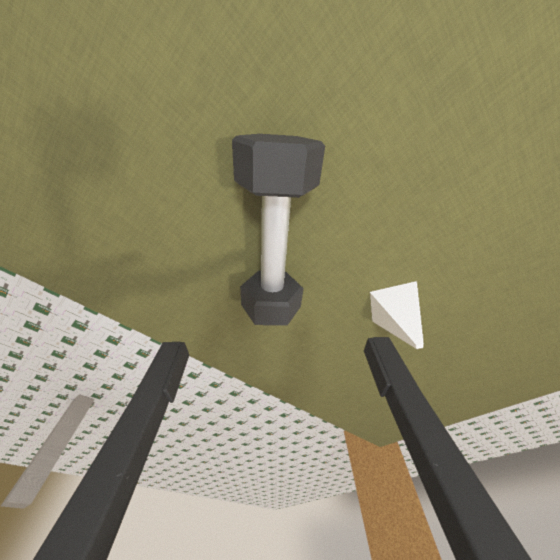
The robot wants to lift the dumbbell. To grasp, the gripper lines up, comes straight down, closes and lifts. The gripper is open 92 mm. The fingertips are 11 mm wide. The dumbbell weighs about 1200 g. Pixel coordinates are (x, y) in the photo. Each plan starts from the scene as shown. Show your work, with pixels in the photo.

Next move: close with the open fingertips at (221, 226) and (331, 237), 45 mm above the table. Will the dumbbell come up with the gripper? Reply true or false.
Way in: clear.
Between the pads: nothing. They close 4 mm short of it.
Answer: false

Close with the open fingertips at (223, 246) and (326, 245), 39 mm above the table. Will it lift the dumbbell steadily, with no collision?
Way in: clear.
The fingers overlap it by 2 mm from their tips.
They meet a corner or a slope.
That's too steep for friction to hold.
Answer: No.
